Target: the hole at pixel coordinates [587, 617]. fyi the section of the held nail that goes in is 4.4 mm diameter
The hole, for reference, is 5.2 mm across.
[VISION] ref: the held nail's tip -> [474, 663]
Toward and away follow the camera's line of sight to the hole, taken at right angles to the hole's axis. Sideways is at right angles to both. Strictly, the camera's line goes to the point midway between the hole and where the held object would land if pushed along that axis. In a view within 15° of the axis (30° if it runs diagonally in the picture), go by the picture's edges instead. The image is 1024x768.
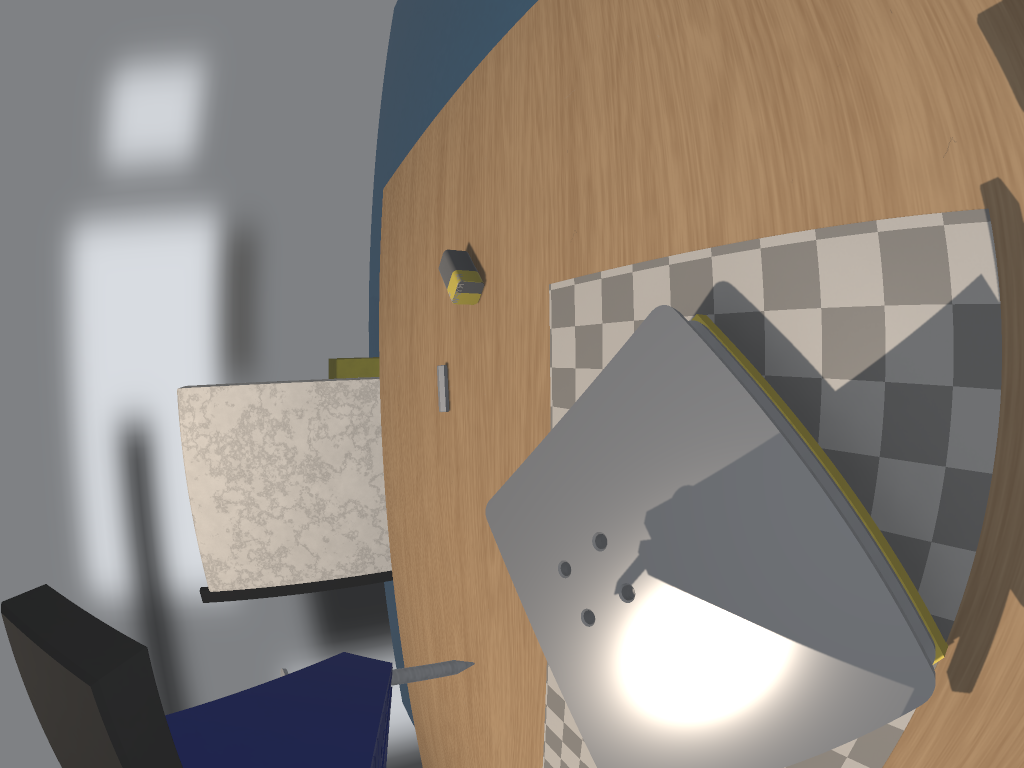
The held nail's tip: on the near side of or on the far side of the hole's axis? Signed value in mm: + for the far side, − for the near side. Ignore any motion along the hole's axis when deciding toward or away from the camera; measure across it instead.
9.2
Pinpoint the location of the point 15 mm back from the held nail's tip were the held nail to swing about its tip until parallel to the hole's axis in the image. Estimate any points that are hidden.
[429, 673]
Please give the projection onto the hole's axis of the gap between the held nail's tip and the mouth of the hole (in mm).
42.0
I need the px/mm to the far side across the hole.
2.1
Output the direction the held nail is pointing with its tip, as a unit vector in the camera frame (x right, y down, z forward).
[0.78, 0.16, 0.61]
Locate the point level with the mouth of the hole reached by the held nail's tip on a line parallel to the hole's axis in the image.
[573, 633]
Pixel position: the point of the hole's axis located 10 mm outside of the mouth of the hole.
[567, 624]
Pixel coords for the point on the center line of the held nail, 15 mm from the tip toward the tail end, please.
[429, 671]
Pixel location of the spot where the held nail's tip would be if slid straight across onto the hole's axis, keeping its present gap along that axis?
[487, 647]
